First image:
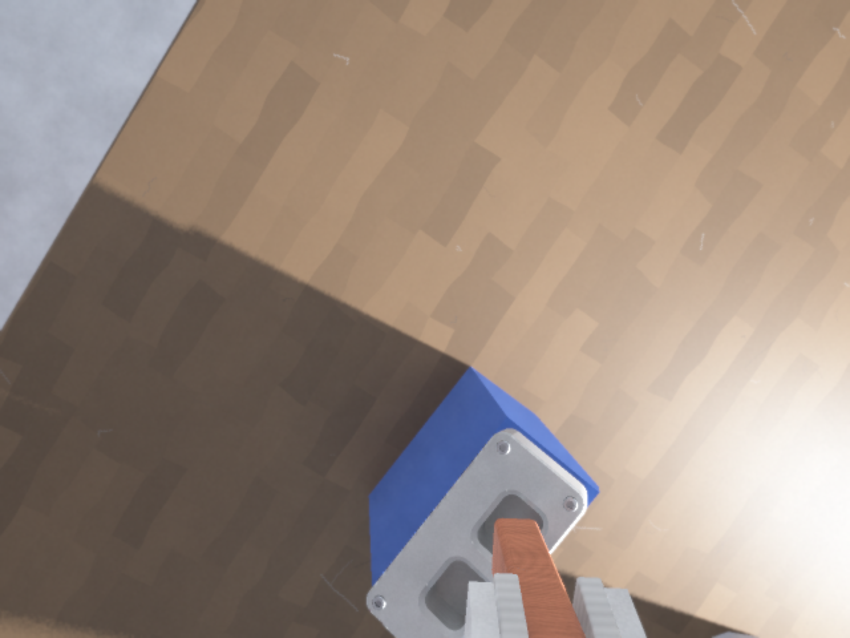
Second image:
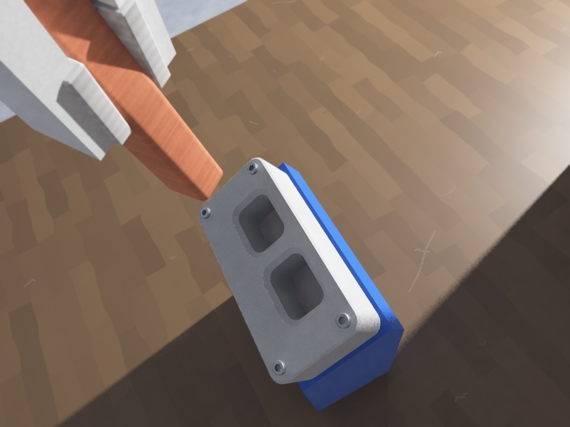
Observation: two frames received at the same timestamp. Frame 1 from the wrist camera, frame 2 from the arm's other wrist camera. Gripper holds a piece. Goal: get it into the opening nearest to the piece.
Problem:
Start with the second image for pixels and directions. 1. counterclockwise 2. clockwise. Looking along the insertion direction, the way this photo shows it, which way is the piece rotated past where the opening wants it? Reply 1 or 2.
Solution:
1

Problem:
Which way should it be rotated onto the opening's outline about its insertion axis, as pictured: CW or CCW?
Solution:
CW

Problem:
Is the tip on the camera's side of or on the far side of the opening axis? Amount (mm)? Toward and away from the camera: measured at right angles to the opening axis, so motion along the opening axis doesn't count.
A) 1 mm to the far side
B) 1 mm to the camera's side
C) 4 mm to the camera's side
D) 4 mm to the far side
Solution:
D

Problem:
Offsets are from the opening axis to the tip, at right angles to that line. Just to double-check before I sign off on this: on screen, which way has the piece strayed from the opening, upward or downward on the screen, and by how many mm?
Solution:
Upward, 6 mm

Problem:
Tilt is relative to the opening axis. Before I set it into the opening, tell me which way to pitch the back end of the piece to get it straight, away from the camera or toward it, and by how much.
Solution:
Away from the camera by 9°

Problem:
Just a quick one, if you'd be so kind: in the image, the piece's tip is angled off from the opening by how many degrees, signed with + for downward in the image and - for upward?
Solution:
+16°

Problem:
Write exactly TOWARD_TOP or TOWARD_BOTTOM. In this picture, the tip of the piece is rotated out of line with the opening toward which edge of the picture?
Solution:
TOWARD_BOTTOM
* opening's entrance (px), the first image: [509, 530]
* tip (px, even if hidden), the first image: [514, 547]
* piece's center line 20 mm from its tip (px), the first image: [525, 582]
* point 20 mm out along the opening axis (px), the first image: [501, 544]
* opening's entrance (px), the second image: [257, 221]
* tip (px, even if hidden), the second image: [195, 179]
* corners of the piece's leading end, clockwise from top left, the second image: [185, 159], [224, 171], [206, 201], [167, 187]
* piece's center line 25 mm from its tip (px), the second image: [155, 136]
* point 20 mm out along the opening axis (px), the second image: [225, 209]
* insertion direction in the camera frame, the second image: [0.53, 0.24, 0.81]
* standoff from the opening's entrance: 35 mm
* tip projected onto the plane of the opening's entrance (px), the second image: [256, 206]
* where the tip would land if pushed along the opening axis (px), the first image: [526, 522]

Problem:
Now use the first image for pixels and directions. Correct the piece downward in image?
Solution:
Yes

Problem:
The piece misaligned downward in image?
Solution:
No

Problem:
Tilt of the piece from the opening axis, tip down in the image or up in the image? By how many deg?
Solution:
11 deg up

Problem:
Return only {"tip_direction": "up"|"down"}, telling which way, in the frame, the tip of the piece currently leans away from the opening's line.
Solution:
{"tip_direction": "up"}
